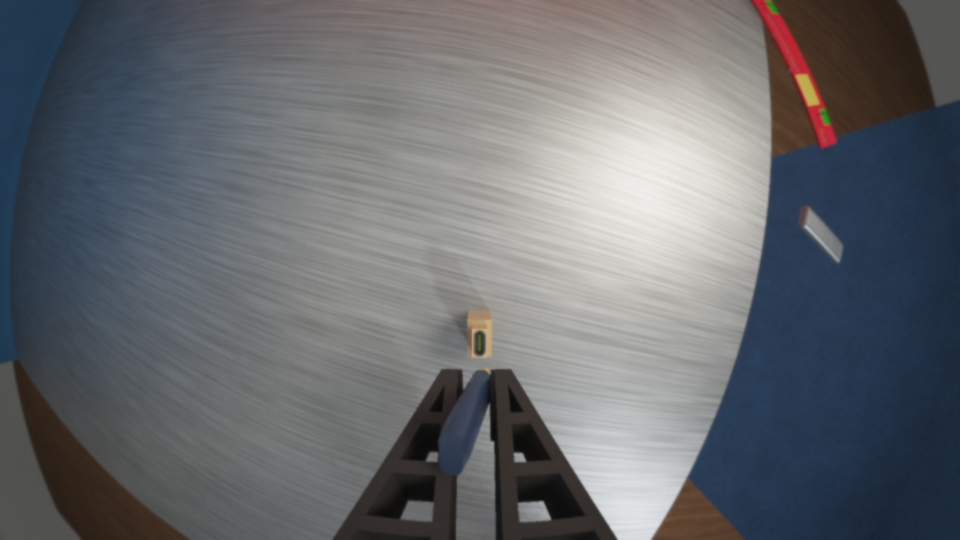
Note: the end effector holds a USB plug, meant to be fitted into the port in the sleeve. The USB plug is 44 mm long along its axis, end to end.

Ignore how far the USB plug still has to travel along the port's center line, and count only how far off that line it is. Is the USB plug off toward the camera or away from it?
away
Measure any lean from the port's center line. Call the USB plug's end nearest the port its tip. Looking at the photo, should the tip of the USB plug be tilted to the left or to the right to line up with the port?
To the left.
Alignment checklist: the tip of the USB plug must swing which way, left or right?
left
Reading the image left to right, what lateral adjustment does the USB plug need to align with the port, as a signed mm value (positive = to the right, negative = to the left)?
-1.3 mm
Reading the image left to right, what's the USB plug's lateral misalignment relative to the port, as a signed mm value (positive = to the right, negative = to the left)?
+1.3 mm
